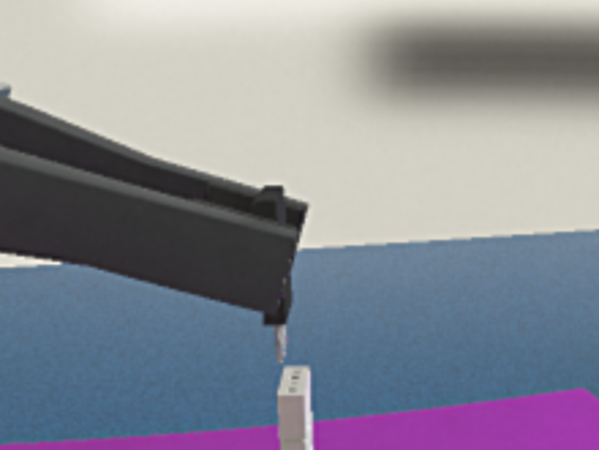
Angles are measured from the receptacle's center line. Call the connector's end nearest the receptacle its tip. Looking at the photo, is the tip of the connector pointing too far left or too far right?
It's pointing too far right.
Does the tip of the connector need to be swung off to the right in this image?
No.
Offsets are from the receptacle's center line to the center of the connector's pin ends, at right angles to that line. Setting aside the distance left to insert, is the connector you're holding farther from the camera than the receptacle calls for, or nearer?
Farther
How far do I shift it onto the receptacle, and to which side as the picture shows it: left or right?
1.7 mm to the right
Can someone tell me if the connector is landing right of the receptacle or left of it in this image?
It's landing left of it.
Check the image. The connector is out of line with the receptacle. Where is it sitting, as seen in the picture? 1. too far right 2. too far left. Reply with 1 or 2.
2
